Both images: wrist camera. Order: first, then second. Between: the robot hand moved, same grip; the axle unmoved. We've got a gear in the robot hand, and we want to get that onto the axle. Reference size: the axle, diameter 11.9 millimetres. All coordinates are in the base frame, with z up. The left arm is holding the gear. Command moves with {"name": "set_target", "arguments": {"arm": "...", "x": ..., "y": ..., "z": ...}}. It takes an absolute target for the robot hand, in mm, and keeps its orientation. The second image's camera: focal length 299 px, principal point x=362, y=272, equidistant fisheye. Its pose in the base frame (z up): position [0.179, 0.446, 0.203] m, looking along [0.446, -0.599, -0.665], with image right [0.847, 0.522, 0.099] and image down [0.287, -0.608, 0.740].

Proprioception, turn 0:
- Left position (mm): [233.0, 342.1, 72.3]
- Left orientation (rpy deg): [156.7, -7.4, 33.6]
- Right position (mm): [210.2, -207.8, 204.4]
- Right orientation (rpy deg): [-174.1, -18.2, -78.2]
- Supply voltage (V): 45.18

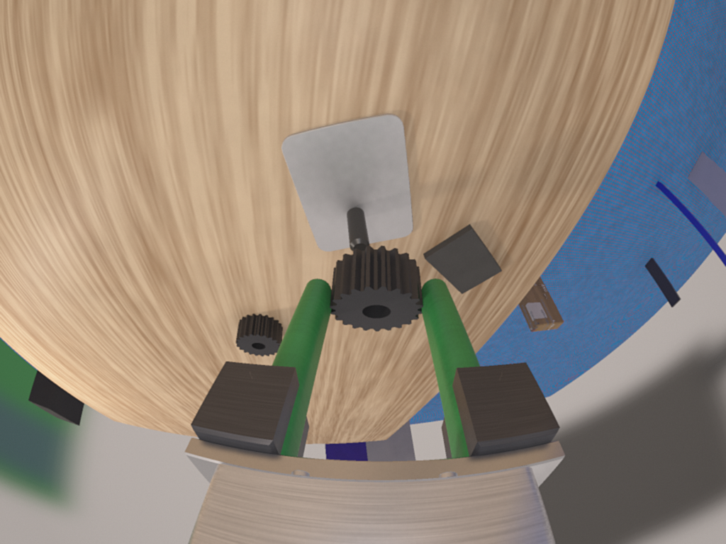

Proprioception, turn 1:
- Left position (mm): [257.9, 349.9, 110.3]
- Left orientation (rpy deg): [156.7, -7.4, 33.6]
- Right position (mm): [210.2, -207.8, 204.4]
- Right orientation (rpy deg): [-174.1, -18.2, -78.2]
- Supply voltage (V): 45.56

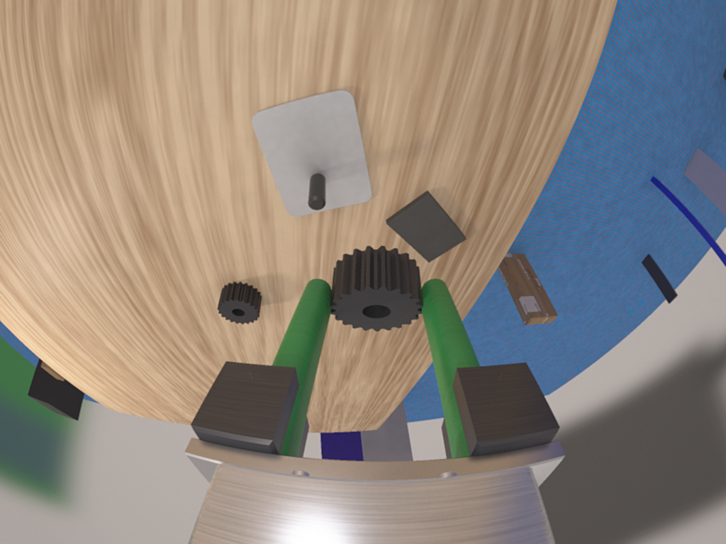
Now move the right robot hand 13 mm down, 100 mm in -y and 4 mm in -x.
{"name": "set_target", "arguments": {"arm": "right", "x": 206.2, "y": -307.8, "z": 191.4}}
